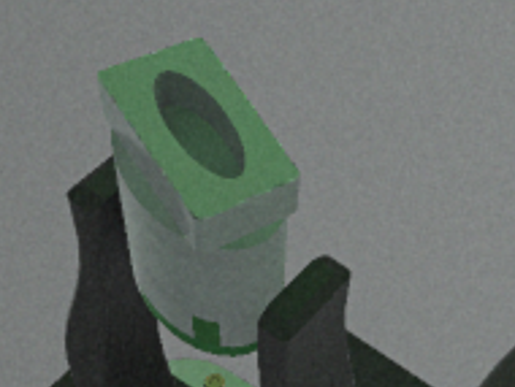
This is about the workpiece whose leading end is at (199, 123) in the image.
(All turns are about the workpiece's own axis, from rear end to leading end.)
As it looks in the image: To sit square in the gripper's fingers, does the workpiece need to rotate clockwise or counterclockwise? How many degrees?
Counterclockwise, 20°
